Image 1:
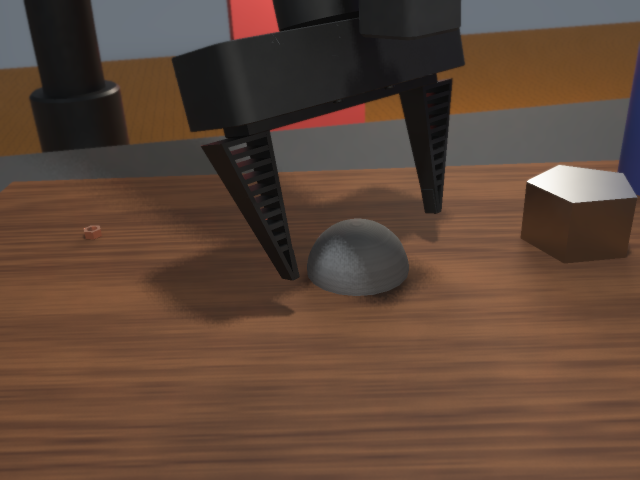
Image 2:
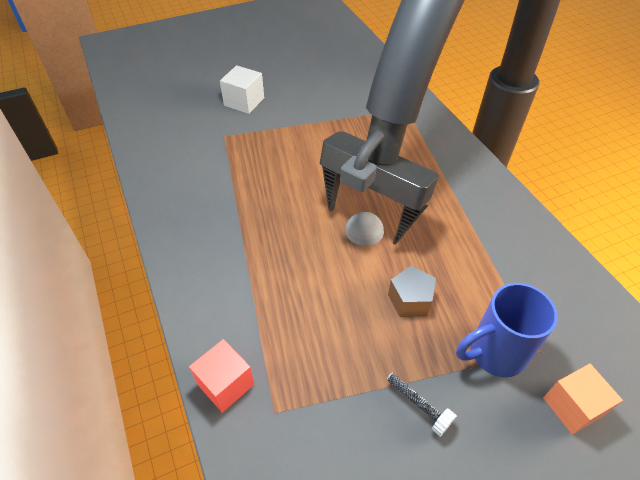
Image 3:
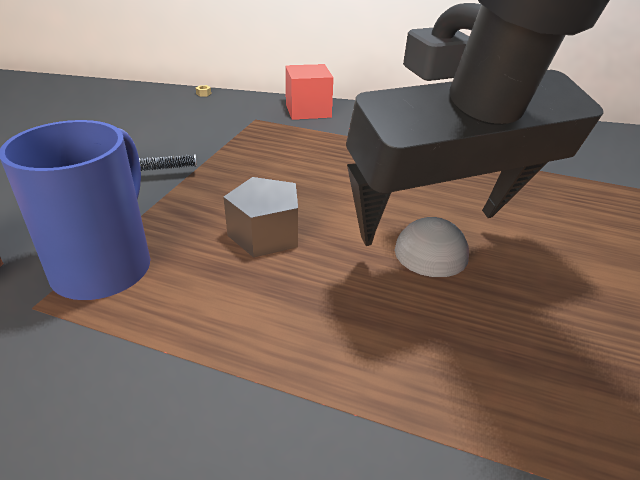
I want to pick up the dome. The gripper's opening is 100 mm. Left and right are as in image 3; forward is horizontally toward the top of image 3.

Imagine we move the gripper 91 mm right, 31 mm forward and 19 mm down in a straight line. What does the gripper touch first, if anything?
The dome
